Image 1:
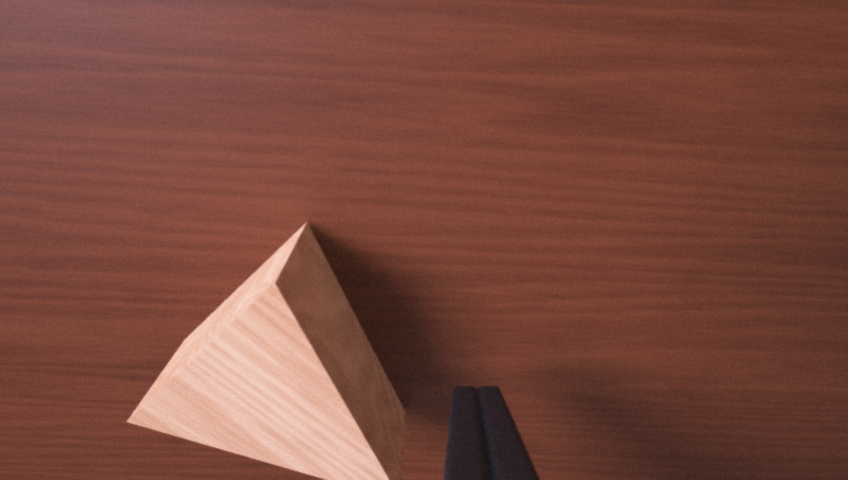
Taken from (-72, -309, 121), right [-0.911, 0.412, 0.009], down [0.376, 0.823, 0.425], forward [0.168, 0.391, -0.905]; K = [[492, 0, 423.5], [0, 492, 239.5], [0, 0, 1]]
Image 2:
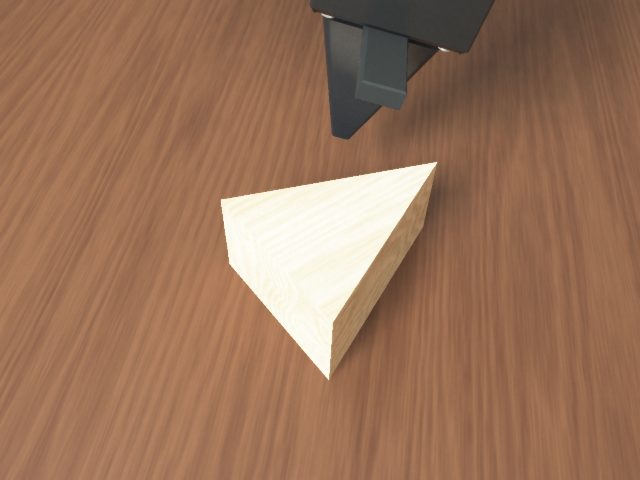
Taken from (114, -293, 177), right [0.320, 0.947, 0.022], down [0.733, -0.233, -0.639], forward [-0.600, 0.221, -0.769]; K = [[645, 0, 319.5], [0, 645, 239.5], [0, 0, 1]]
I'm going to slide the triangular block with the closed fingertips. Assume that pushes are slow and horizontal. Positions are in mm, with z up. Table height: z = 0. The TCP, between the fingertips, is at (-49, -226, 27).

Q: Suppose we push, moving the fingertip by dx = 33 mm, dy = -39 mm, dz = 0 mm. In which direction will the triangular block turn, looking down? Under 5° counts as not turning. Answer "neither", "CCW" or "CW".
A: CCW
